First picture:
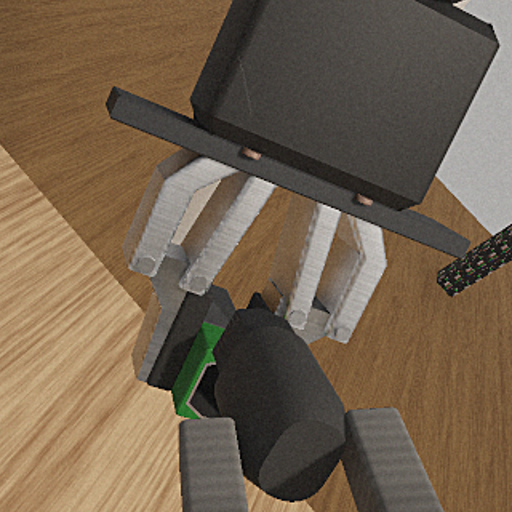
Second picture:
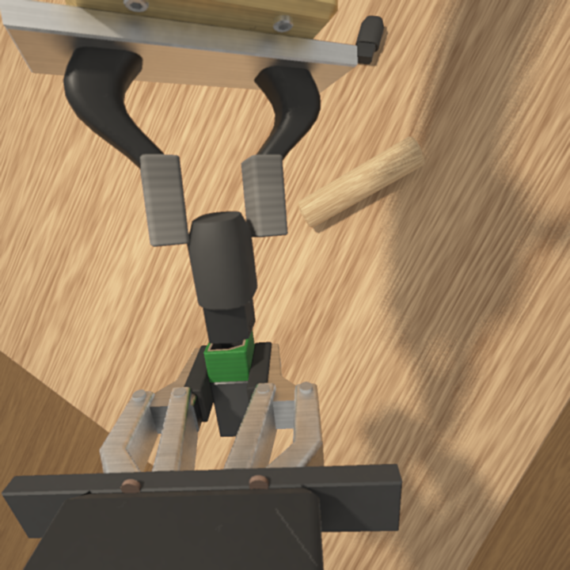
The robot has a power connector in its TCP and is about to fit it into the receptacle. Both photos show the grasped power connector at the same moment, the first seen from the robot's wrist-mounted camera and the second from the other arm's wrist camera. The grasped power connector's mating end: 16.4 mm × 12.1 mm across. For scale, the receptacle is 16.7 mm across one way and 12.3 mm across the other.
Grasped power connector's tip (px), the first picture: (246,339)
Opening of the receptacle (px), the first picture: (219,390)
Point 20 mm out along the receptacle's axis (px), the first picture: (237,446)
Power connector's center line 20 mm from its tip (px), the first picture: (272,396)
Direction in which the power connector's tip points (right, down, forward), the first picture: [-0.15, -0.25, 0.96]
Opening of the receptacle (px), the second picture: (229,338)
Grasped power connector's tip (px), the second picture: (234,330)
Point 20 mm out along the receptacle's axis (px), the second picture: (222,292)
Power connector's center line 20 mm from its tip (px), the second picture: (225,272)
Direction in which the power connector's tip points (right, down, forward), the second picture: [0.09, 0.93, 0.37]
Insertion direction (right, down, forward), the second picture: [0.09, 0.93, 0.37]
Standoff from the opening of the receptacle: 16.3 mm
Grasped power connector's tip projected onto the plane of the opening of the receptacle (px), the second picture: (240,372)
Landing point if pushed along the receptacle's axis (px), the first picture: (230,303)

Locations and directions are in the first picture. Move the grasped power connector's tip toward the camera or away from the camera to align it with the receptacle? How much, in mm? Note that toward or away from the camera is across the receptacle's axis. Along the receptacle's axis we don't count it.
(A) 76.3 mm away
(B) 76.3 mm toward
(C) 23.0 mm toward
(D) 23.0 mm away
D

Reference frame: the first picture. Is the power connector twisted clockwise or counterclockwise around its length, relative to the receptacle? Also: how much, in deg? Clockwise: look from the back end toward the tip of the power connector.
4° clockwise

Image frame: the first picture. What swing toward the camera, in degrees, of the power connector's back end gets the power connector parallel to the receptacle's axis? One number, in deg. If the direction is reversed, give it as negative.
0
